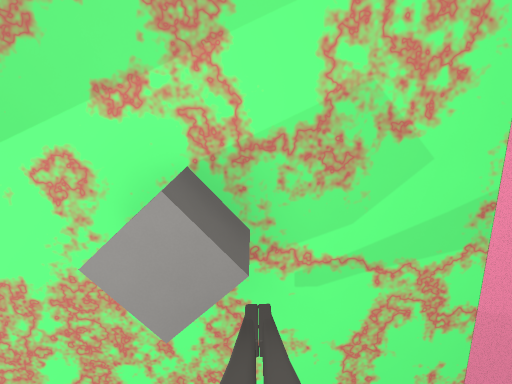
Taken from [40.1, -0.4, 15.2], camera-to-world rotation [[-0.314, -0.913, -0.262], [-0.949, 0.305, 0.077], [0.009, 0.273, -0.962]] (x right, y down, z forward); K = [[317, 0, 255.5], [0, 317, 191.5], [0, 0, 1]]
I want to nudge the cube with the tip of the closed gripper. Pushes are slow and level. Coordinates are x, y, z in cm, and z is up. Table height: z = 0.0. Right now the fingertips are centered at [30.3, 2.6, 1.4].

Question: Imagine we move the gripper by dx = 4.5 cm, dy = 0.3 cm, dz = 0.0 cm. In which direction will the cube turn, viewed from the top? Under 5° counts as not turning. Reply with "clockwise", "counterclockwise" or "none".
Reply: counterclockwise

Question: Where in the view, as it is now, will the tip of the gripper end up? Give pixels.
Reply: [221, 235]

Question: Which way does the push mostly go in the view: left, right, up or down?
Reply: up

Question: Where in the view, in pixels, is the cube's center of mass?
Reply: [177, 246]

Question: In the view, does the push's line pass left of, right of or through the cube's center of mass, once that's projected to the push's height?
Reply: Right of it

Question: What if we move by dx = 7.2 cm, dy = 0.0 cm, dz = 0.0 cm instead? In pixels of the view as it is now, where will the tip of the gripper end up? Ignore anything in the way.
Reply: [207, 179]

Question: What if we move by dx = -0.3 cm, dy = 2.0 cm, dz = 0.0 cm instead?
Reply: [222, 327]

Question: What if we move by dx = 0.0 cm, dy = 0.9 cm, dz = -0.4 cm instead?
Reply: [242, 310]
